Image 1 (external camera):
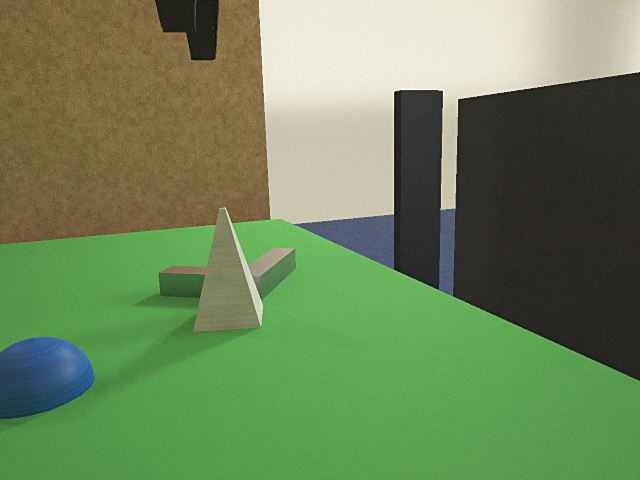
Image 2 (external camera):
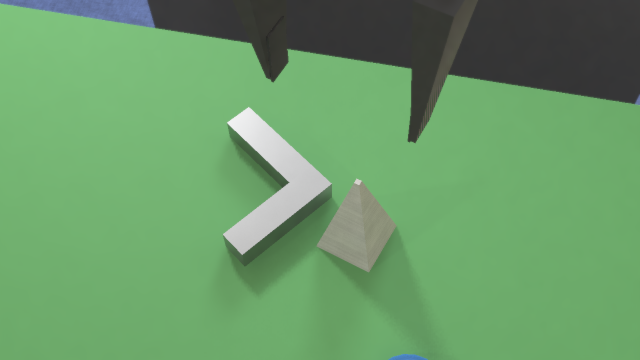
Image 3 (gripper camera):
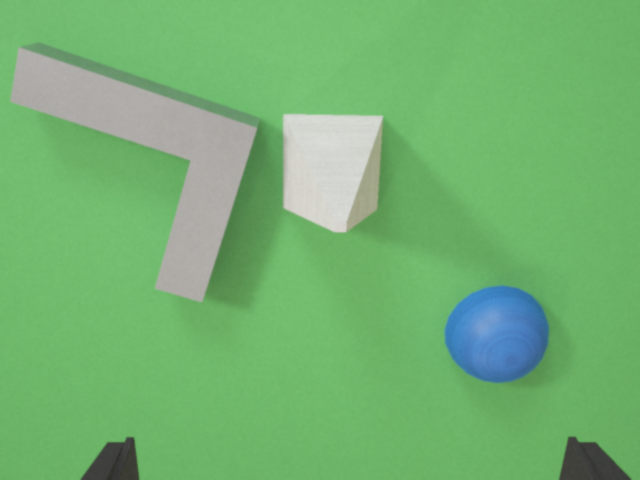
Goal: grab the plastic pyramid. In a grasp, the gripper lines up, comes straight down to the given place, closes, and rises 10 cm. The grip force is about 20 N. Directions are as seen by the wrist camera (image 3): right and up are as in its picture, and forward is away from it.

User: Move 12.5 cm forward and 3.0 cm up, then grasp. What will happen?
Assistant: The fingers miss it, and close on air.

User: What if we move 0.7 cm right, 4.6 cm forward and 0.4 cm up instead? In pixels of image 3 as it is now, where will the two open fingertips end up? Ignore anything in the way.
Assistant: (212, 393) and (519, 393)

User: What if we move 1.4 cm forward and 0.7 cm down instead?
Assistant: (158, 476) and (535, 475)

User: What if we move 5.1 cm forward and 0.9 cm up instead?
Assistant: (192, 370) and (490, 370)

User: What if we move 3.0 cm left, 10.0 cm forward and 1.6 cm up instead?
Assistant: (136, 323) and (370, 324)

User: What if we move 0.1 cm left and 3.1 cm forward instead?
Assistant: (169, 423) and (507, 423)
